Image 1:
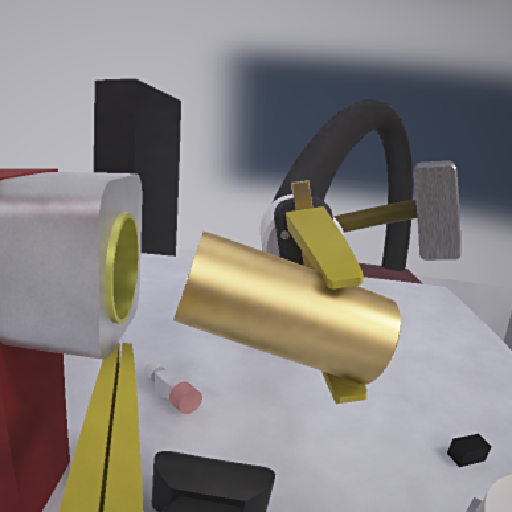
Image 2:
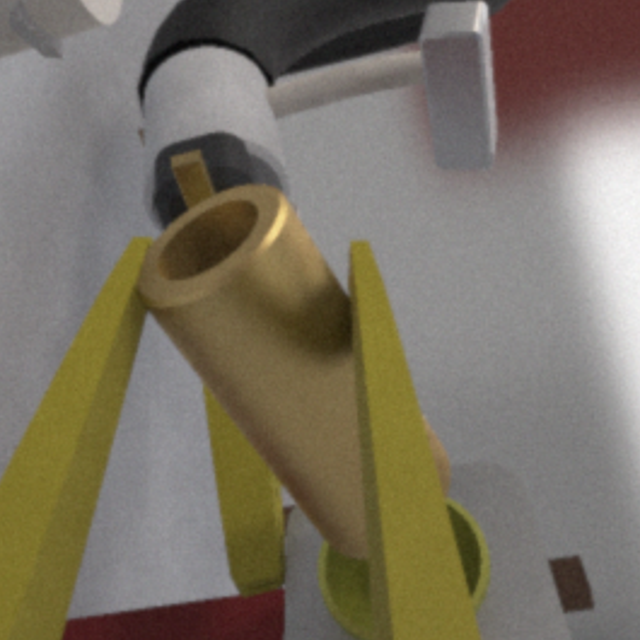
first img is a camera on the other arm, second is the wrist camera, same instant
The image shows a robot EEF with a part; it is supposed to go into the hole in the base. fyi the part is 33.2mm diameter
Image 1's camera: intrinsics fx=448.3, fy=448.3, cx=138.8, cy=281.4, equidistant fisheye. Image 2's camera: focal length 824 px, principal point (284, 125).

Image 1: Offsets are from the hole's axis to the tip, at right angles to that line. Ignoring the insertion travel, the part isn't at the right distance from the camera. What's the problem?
It's too close to the camera.
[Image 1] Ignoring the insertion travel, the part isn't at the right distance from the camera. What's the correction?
Move it farther from the camera.
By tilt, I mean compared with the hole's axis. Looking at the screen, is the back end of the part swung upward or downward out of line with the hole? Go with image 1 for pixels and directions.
downward
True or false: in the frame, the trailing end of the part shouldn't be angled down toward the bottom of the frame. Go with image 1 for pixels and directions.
True
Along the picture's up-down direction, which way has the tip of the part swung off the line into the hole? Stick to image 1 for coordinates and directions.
Upward
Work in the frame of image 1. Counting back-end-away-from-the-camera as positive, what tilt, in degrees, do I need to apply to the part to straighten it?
-6 degrees
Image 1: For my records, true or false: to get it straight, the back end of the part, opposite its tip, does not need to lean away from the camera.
True
